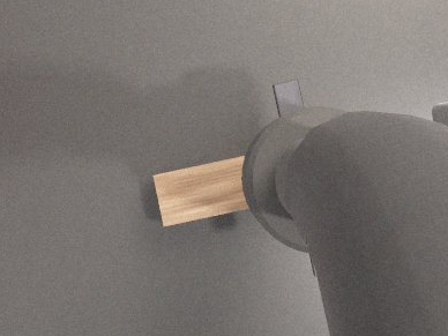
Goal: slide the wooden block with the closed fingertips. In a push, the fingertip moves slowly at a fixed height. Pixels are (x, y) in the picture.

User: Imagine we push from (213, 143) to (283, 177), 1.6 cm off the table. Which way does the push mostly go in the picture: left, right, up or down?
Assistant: right

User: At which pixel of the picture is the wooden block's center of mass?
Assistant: (211, 188)

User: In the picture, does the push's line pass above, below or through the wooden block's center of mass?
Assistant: Above it

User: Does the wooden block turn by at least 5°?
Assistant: Yes.
